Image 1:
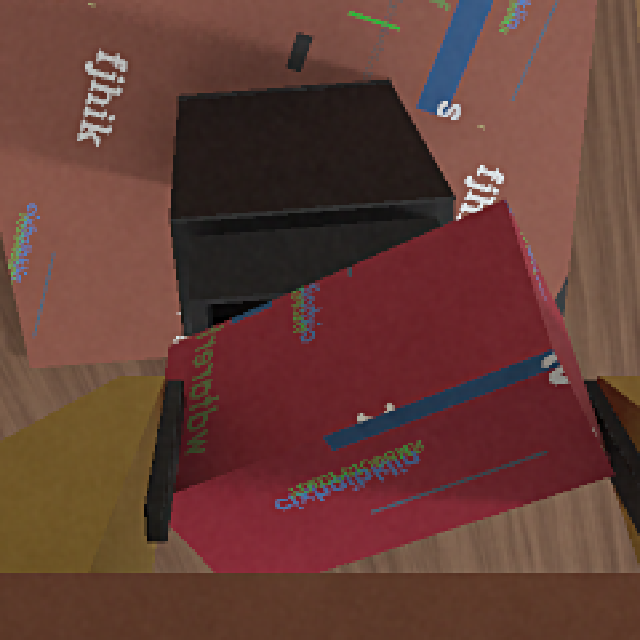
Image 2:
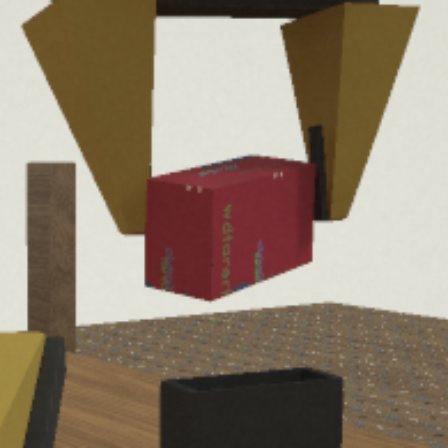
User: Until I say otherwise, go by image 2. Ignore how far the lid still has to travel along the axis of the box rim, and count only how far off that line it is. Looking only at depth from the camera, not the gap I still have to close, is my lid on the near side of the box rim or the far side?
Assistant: It's on the far side.

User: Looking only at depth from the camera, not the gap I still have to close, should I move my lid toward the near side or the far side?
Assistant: Toward the near side.

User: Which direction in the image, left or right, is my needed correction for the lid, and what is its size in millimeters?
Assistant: Right, 6.0 mm

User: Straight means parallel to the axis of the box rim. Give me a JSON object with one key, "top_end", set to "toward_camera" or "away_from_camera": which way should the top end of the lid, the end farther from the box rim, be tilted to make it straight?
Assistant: {"top_end": "away_from_camera"}

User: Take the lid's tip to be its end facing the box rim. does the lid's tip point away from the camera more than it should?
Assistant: yes

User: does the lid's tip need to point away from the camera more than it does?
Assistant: no
